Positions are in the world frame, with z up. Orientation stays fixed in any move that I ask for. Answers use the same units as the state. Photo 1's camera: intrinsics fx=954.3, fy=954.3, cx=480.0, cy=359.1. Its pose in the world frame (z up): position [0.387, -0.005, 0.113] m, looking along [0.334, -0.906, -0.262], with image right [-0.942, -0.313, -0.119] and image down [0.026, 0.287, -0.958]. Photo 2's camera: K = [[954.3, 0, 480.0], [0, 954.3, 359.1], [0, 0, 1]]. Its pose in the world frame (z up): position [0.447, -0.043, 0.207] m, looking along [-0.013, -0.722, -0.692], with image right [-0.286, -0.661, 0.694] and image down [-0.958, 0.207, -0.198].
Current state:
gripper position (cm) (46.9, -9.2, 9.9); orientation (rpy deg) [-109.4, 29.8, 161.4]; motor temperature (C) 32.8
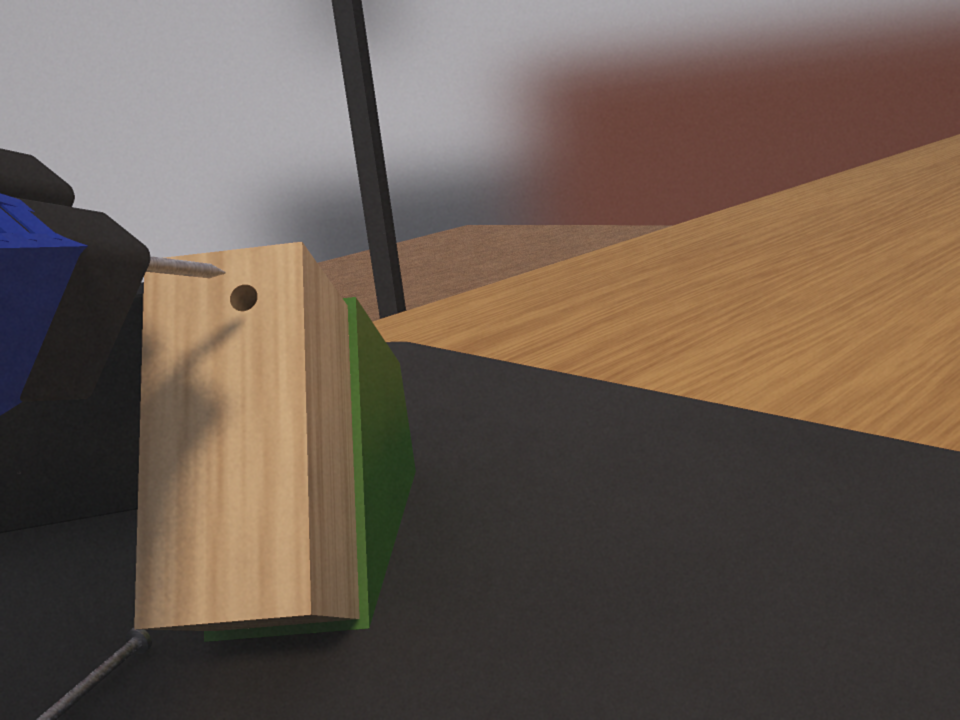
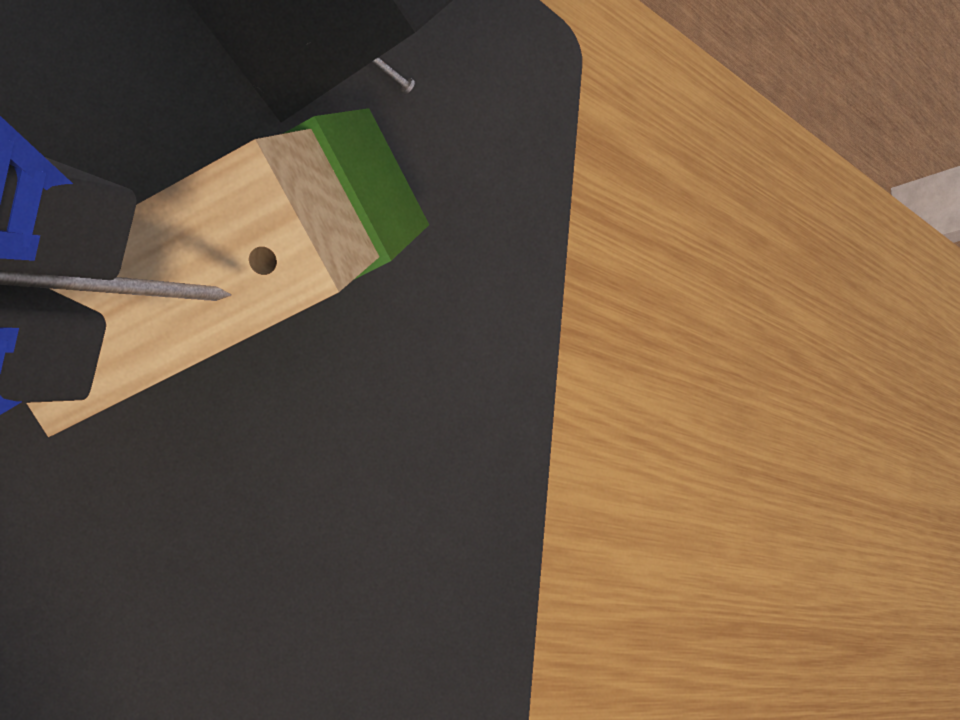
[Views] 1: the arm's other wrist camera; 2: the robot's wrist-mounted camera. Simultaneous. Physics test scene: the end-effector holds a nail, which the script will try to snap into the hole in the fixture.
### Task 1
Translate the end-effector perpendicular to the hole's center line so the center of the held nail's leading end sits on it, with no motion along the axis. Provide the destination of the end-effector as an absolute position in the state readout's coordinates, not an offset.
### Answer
(47.1, -9.2, 10.0)
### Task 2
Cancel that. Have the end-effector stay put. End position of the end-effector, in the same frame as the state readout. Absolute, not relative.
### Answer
(46.9, -9.2, 9.9)
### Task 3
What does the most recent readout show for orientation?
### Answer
[-109.4, 29.8, 161.4]
